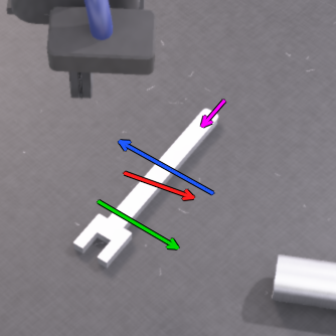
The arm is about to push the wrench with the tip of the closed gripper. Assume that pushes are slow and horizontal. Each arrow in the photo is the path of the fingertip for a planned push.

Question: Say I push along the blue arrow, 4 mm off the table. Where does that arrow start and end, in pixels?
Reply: From (212, 193) to (120, 141)

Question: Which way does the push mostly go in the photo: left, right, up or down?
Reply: left

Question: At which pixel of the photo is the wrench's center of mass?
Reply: (148, 188)

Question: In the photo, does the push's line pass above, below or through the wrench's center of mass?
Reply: Above it

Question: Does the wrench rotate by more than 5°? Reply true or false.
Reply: true
